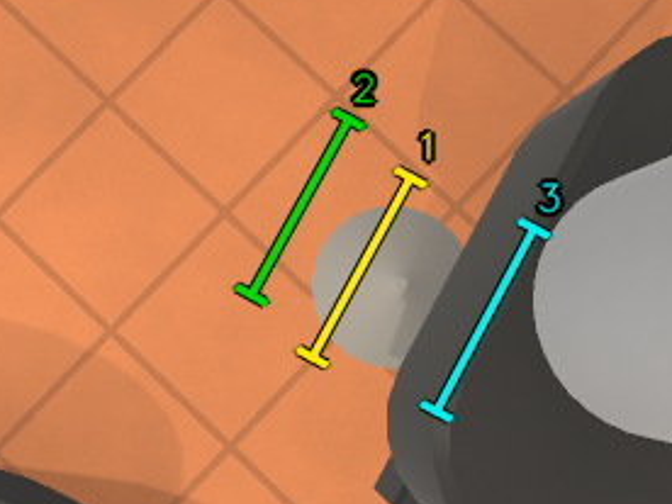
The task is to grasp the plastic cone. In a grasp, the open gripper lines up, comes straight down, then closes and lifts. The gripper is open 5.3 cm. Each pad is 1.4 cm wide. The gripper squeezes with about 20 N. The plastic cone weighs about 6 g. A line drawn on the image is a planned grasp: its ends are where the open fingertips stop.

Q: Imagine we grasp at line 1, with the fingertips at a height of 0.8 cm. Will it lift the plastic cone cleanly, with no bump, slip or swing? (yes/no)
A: no
